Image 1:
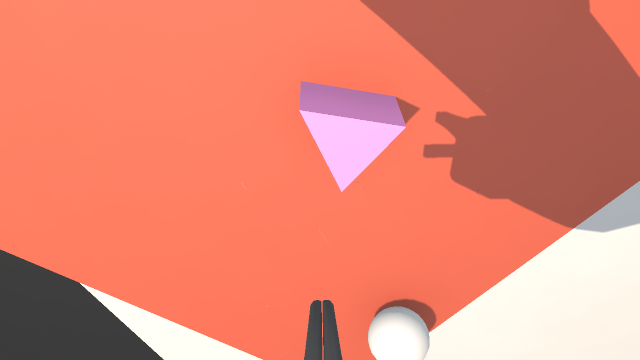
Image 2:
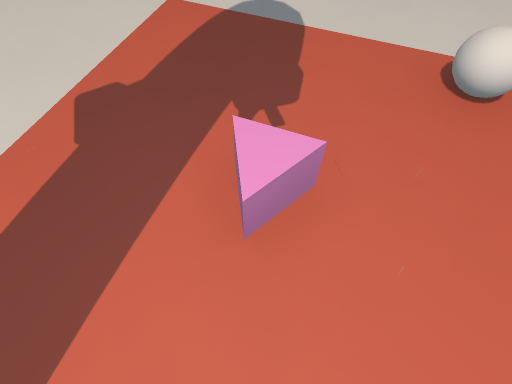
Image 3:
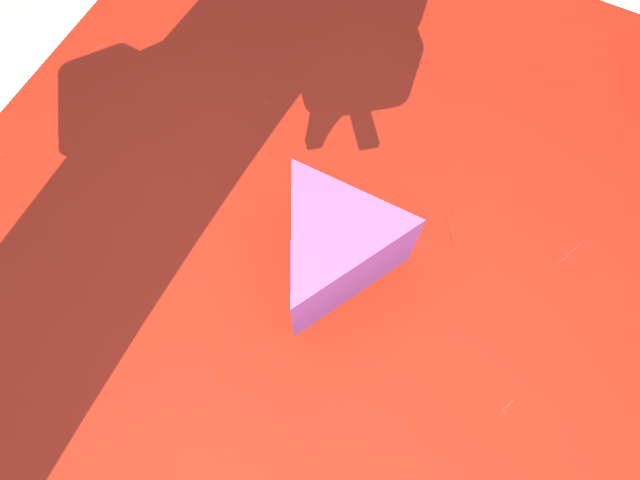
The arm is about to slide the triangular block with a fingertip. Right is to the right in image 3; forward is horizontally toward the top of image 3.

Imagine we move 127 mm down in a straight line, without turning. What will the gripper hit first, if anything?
Nothing
